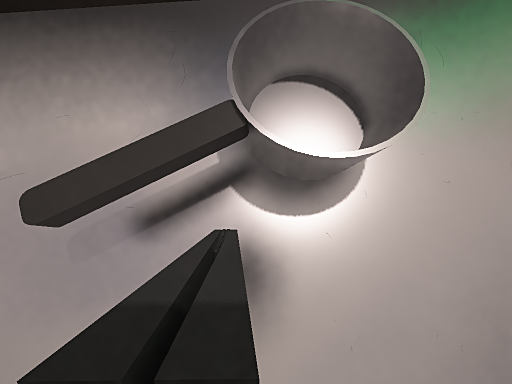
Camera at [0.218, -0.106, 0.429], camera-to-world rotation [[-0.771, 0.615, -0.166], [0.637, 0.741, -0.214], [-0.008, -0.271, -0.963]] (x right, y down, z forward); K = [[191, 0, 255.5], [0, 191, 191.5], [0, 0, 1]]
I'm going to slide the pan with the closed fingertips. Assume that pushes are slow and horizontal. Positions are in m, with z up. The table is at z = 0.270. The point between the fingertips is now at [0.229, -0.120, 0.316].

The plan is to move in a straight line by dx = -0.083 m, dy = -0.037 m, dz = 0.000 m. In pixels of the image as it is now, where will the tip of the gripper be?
[291, 116]

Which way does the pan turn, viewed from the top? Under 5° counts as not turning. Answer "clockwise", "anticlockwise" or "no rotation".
no rotation

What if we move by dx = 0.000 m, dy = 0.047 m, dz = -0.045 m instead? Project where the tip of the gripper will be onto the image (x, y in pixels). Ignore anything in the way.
[273, 290]

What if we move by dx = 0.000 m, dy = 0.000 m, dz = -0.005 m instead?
[228, 238]
